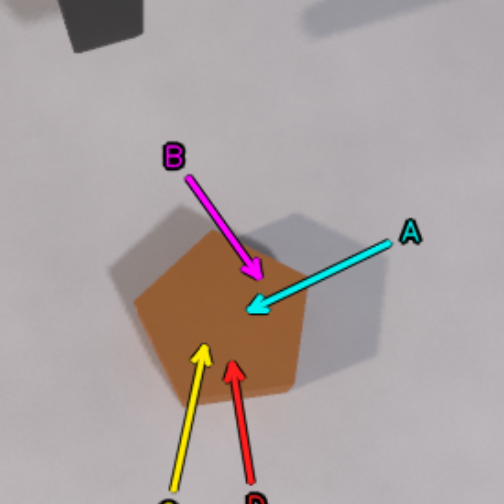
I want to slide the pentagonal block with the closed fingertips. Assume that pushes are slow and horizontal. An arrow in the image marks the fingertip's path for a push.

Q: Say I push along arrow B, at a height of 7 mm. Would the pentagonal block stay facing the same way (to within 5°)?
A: No
